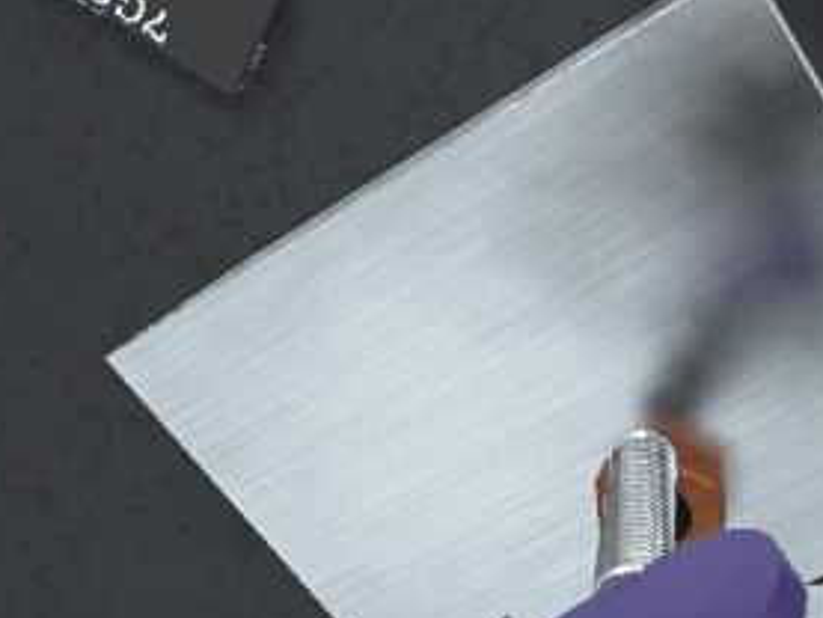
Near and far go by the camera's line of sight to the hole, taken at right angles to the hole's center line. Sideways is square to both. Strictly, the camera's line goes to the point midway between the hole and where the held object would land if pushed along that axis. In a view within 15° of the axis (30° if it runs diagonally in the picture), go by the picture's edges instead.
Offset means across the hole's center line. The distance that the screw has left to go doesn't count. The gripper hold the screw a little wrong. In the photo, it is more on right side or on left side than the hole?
Left side

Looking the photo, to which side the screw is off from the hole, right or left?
Left

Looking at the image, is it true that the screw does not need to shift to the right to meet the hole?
No

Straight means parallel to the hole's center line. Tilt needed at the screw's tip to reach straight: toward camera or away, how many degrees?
Toward, 6°

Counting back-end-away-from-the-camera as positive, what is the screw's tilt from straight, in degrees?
-6 degrees

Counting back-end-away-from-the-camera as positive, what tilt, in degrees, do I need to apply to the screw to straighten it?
6 degrees

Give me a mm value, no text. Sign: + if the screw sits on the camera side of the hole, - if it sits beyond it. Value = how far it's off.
7.0

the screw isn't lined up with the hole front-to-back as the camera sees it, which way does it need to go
back, away from the camera

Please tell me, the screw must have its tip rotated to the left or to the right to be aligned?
To the right.

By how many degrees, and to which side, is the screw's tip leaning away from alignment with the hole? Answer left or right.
8 degrees, left
